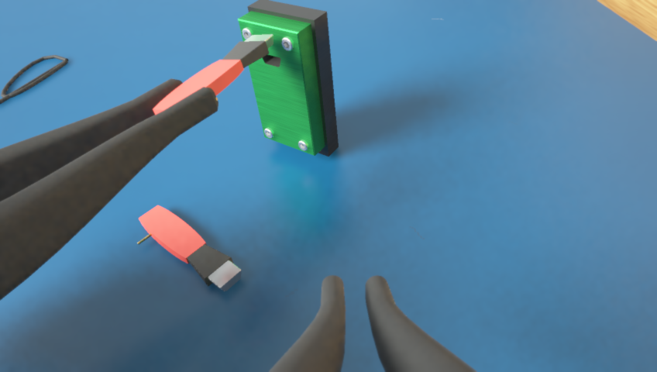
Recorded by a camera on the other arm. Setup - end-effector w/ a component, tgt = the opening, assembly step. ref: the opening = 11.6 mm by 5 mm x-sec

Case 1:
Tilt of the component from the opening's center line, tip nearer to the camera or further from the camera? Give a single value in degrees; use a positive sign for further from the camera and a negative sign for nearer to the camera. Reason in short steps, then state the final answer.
If it were straight, the component would be seen about 49° from end-on
It's seen about 43° from end-on
Its rear end leans 49 - 43 = 6° nearer to the camera, so its tip points further from the camera
So: +6
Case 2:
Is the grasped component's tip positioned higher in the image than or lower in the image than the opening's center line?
Higher
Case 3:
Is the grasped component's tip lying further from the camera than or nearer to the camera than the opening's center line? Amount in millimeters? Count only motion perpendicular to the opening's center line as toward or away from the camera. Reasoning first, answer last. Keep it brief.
Tip at [264, 39], opening at [271, 60]
Gap along the axis ≈ 4.4 mm
Pushed straight in, it lands at [271, 35]
Its miss has a component of 13.7 px nearer to the camera
Scale that way ≈ 1.51 px/mm
Offset = 13.7 / 1.51 = 9.1 mm
So: Nearer, 9.1 mm
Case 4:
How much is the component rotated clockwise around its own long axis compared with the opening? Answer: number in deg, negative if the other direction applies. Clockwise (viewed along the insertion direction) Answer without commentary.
-10
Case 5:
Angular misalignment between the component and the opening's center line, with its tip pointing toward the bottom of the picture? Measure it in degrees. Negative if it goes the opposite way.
-3
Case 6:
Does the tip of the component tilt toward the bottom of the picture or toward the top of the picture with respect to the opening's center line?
Up
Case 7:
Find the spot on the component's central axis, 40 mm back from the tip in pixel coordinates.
[204, 85]
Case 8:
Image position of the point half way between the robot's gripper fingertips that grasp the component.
[197, 91]
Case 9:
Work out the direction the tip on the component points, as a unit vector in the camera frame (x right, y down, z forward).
[0.45, -0.62, 0.64]
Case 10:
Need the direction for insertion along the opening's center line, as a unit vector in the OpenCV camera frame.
[0.55, -0.60, 0.57]
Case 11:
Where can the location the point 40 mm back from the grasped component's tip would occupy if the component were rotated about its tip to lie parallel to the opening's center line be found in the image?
[194, 85]
